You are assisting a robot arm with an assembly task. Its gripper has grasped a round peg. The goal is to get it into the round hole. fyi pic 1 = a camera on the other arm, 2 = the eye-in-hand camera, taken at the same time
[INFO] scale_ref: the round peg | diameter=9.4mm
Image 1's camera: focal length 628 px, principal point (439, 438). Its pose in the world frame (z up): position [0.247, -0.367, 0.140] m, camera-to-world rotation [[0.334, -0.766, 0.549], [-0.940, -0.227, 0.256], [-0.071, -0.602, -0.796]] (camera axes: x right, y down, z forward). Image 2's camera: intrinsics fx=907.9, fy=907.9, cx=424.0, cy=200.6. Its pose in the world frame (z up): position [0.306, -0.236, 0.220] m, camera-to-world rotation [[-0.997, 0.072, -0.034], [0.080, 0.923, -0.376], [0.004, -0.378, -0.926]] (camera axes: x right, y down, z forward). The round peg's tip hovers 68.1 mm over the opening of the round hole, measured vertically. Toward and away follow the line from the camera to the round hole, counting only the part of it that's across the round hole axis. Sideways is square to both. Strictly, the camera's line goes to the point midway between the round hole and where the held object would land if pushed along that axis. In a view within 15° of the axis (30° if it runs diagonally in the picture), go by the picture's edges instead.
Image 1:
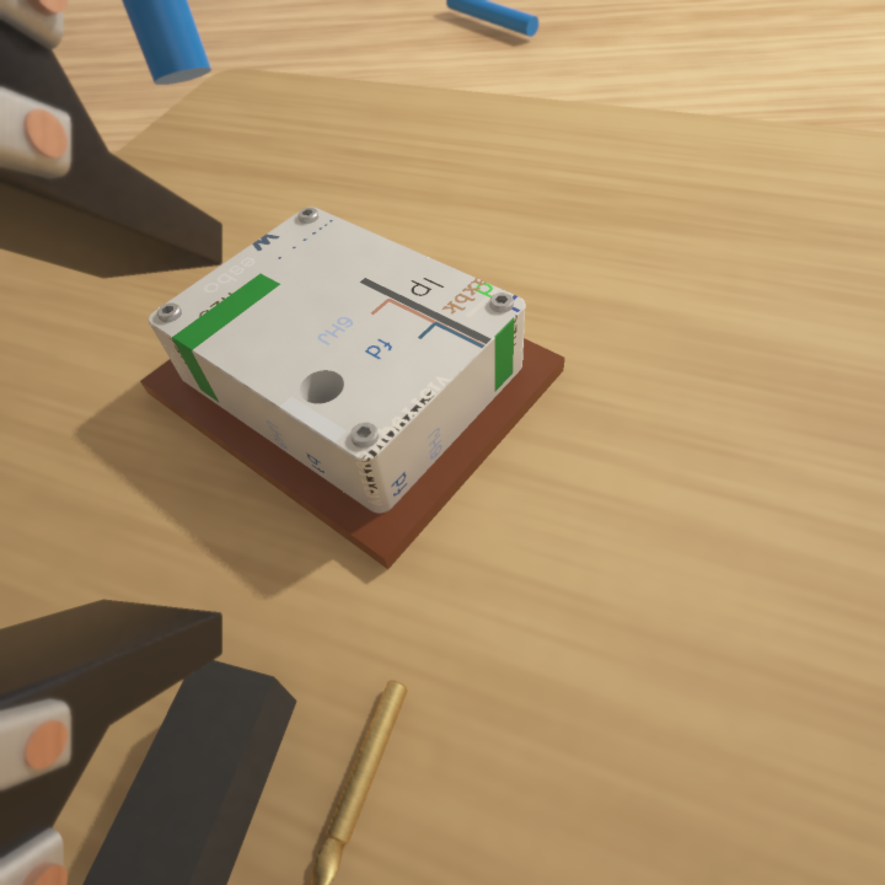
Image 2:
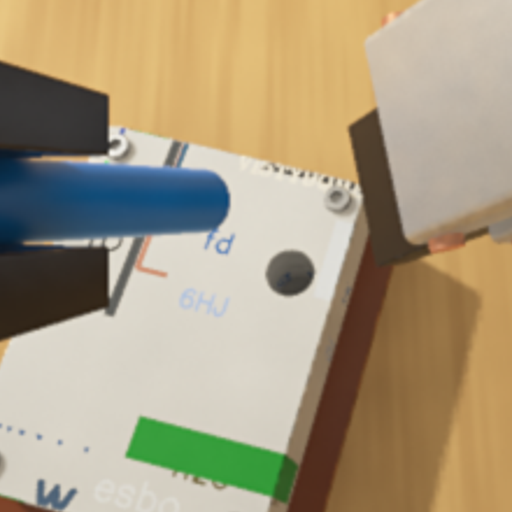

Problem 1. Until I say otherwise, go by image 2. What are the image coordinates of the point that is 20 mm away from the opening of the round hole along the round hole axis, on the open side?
(277, 242)
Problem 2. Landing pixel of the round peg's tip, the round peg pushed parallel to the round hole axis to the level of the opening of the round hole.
(272, 320)
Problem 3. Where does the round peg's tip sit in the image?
(202, 201)
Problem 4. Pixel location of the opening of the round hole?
(290, 272)
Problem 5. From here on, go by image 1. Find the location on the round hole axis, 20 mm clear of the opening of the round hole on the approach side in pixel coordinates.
(301, 324)
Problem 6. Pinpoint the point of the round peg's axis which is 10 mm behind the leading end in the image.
(156, 5)
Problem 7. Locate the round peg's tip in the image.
(183, 76)
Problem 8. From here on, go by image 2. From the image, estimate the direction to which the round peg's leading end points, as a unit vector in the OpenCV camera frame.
[0.33, 0.00, 0.94]
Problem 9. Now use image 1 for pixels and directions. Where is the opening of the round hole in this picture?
(321, 386)
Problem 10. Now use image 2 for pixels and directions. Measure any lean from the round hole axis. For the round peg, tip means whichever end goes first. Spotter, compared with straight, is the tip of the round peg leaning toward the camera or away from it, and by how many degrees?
Away from the camera, 10°
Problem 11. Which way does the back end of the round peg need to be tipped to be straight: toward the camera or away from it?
The back end needs to be tipped away from the camera.
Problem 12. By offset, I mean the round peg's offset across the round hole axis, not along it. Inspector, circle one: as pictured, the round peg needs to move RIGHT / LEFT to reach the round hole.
Right
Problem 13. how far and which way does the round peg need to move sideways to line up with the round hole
8 mm right
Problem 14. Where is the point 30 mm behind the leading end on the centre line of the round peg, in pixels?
(55, 201)
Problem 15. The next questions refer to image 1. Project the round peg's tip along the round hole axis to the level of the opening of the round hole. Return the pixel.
(291, 366)
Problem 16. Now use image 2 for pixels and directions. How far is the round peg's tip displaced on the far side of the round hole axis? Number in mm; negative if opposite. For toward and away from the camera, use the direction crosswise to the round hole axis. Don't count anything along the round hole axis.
-8
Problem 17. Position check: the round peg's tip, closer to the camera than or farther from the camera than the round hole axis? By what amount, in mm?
Closer, 8 mm
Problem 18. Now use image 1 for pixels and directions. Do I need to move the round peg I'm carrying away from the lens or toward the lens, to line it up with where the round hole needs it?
I need to move it toward the lens.
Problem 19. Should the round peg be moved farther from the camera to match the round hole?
No
